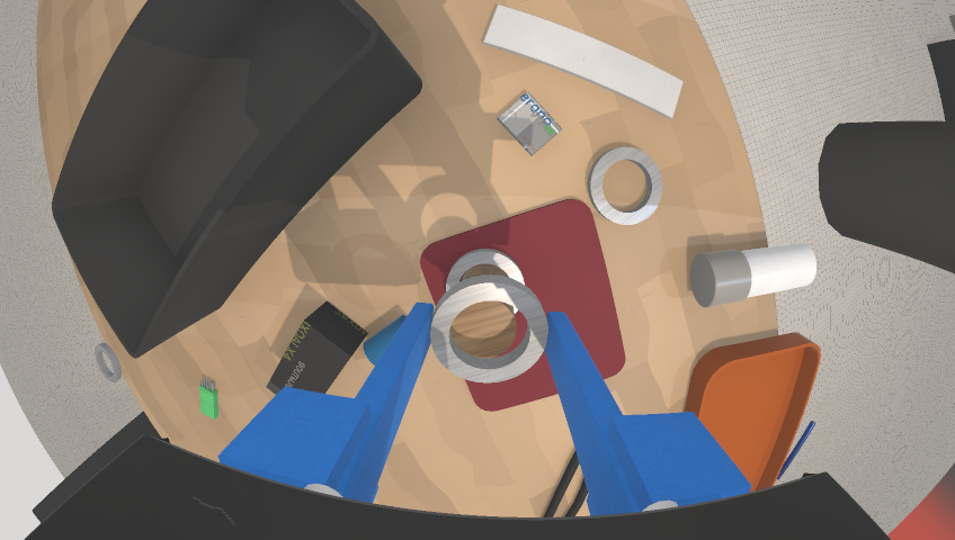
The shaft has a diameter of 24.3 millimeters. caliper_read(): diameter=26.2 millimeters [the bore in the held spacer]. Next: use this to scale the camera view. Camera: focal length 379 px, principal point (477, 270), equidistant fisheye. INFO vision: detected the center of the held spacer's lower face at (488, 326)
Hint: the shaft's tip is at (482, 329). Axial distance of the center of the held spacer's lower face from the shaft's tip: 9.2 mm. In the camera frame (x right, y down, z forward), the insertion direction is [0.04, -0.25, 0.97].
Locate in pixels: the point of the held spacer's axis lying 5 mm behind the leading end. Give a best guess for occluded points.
(489, 334)
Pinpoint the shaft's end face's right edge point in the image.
(516, 330)
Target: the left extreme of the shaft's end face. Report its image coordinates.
(449, 327)
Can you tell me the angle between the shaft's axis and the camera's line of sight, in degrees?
24°
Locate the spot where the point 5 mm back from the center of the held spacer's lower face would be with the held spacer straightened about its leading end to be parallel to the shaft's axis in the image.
(488, 332)
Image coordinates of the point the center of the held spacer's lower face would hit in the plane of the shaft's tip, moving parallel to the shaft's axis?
(488, 316)
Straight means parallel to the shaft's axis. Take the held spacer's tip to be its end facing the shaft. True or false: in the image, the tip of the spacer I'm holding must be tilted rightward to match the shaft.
True
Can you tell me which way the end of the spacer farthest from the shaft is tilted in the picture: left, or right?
Right
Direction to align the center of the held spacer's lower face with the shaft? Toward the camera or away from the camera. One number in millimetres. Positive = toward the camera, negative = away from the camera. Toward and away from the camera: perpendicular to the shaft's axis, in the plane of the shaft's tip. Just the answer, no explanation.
-5
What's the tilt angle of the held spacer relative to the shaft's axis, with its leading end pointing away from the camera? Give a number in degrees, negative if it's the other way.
-7
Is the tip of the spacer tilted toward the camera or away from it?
toward
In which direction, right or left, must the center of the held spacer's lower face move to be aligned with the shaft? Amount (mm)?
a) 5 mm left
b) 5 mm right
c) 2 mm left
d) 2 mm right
c
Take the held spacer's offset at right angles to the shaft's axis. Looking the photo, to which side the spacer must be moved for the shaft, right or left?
Left
